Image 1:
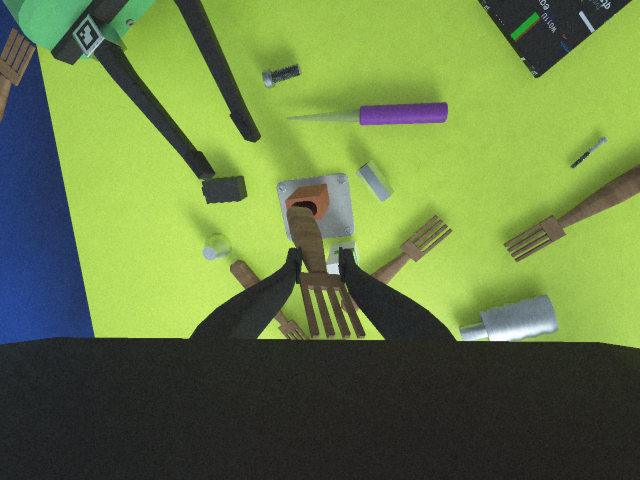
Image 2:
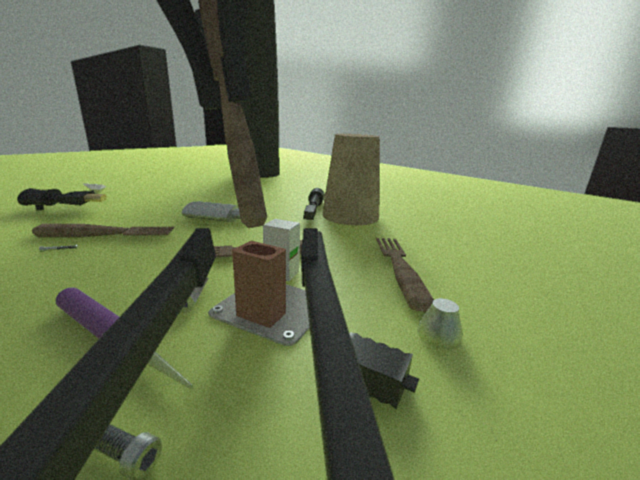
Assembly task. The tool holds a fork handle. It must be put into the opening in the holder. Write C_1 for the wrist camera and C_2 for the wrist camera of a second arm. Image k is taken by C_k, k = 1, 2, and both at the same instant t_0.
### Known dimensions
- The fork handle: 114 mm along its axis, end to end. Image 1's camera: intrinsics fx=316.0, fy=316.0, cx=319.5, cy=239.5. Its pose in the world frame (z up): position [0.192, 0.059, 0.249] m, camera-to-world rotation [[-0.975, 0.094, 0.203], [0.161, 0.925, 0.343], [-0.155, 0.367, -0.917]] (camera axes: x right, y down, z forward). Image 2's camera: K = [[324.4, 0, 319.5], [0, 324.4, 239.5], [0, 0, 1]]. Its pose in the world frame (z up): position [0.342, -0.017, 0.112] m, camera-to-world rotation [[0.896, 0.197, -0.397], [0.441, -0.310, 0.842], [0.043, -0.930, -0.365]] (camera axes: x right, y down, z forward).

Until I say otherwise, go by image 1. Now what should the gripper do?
Swing the fork handle's back end 19 degrees to the left and 5 degrees toward the top of the picture, pivoting on its leading end. Turn it 20 degrees anticlockwise, as seen from its back end. Shift the fork handle 3 mm toward the bottom of the picture. Then guide it straight in.
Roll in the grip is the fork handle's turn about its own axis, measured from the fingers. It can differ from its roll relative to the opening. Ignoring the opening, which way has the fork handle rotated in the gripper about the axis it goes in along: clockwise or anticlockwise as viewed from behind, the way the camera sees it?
clockwise
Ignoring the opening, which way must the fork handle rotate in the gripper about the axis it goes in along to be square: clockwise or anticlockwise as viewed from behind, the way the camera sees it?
anticlockwise
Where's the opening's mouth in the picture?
[303, 209]
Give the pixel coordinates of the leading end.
[298, 211]
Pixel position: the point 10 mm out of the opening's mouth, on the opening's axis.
[300, 214]
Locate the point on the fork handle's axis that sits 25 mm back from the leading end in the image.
[303, 227]
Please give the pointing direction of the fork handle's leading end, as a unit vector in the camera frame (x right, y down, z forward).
[-0.18, -0.44, 0.88]
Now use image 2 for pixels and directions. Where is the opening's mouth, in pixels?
[259, 249]
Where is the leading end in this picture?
[255, 227]
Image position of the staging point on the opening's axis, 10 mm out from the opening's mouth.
[258, 232]
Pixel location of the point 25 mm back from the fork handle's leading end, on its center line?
[245, 178]
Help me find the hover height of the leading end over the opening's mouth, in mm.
14
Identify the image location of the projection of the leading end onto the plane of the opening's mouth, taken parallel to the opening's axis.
[256, 251]
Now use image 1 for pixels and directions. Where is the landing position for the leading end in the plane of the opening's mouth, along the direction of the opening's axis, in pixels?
[302, 206]
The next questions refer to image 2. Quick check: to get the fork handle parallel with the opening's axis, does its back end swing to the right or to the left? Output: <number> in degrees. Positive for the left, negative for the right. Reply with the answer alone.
-10
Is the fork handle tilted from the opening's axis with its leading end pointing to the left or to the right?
Right
